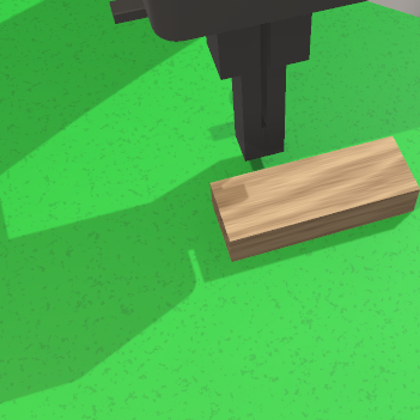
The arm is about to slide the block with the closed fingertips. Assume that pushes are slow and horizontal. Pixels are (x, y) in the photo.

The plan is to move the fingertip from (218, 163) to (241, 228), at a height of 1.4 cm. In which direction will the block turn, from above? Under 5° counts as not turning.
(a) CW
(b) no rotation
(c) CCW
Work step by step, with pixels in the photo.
In the photo, it goes mostly down.
The center of mass is at (314, 197).
The push's line passes left of the center of mass.
Pushing down, left of the center of mass, turns it counterclockwise.
Answer: c
